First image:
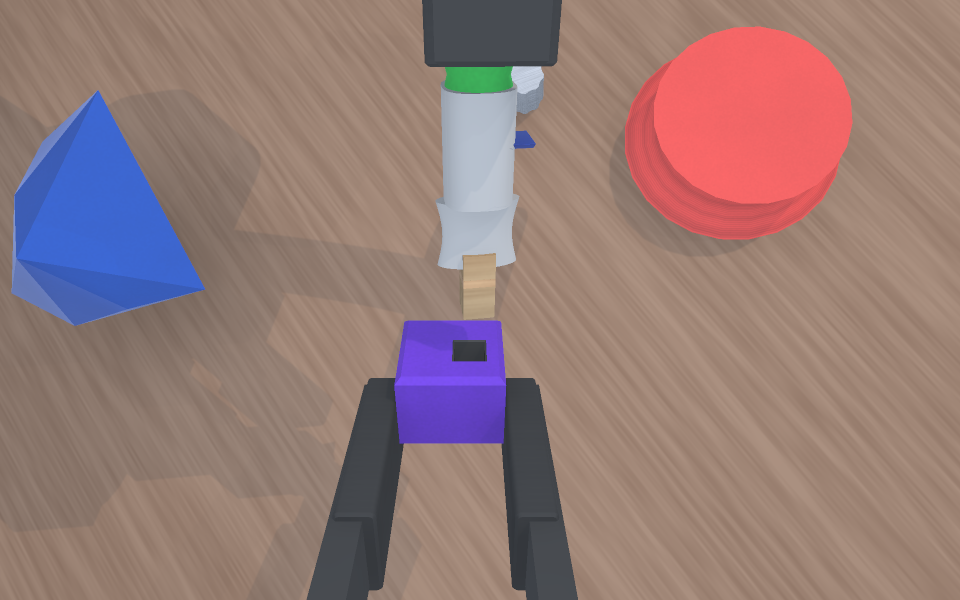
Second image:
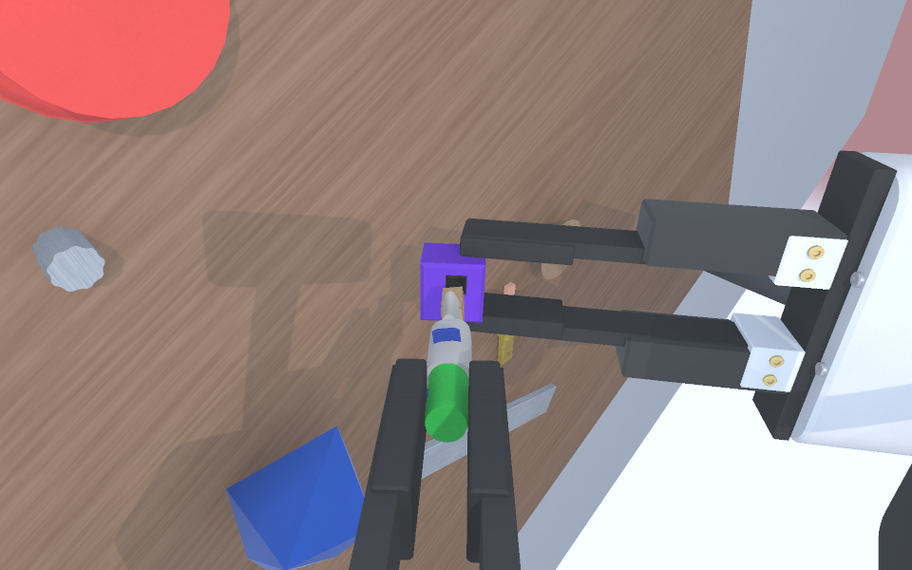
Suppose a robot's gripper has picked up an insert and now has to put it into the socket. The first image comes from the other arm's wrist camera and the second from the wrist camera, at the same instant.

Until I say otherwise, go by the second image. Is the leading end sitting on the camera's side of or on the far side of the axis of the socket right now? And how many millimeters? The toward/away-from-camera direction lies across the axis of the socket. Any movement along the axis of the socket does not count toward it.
1.5 mm to the camera's side
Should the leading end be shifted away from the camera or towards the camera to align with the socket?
away
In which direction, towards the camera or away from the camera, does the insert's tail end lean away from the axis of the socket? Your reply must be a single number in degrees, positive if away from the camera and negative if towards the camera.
0
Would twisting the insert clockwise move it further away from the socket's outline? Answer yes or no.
No
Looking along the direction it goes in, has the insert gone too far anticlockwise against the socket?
Yes
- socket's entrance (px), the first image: [469, 350]
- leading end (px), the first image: [476, 310]
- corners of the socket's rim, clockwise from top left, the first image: [454, 340], [484, 340], [485, 360], [453, 360]
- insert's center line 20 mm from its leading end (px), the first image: [477, 223]
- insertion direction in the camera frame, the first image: [0.00, 0.84, 0.55]
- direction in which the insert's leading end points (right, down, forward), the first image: [0.00, 0.84, 0.55]
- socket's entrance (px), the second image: [455, 285]
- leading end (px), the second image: [453, 295]
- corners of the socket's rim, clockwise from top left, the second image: [446, 276], [466, 276], [465, 294], [446, 293]
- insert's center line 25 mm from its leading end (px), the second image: [451, 337]
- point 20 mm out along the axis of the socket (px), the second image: [454, 314]
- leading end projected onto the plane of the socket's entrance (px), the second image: [454, 281]
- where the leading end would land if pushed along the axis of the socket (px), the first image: [476, 348]
